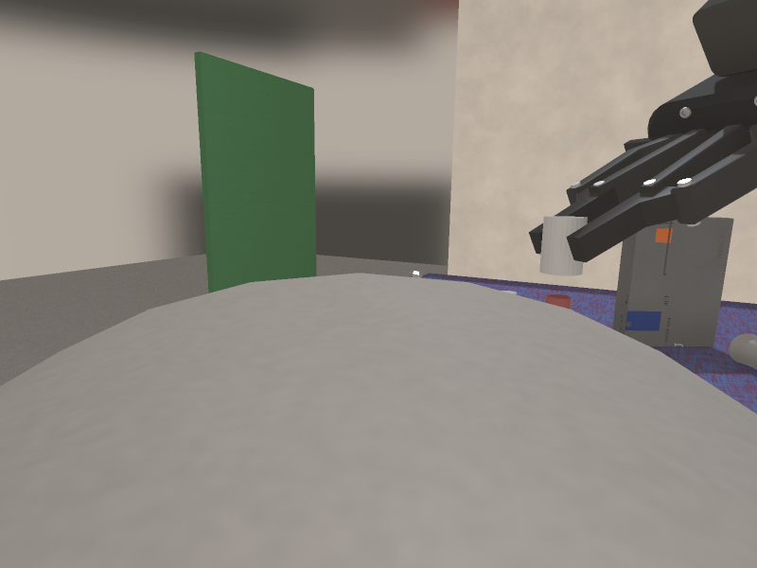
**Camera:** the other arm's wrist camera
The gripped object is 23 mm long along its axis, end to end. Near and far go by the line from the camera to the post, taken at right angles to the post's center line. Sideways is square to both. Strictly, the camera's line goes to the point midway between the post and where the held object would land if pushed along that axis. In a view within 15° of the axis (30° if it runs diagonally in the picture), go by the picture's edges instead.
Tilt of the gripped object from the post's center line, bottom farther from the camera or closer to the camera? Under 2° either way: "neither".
neither

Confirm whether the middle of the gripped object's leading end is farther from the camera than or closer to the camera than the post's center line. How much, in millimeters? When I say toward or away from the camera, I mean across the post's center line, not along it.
Unclear from this view: probably between 3.0 mm closer and 7.0 mm farther. I'd look again from closer, or from another side.

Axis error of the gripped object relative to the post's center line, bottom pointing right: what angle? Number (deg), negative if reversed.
0

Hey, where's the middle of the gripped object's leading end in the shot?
(560, 272)

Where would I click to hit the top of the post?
(558, 296)

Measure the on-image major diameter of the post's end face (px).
26 px

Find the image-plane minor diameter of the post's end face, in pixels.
5 px

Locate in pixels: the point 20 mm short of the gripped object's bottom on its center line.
(564, 224)

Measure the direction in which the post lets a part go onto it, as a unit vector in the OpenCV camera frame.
[-0.01, 0.98, 0.20]

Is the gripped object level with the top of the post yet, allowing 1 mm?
no

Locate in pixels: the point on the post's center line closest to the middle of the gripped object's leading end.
(560, 272)

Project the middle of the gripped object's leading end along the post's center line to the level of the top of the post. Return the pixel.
(558, 296)
